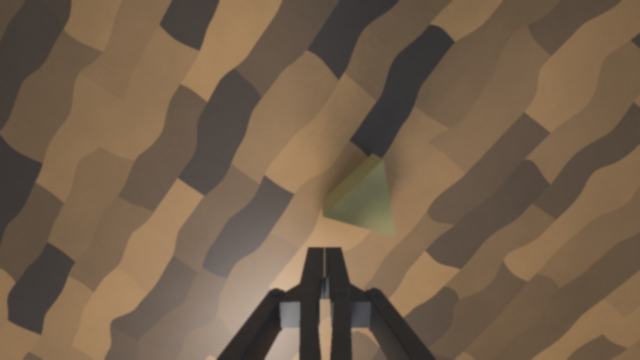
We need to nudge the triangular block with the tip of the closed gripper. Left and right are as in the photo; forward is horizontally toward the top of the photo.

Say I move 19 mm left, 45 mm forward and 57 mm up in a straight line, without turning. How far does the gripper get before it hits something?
All the way
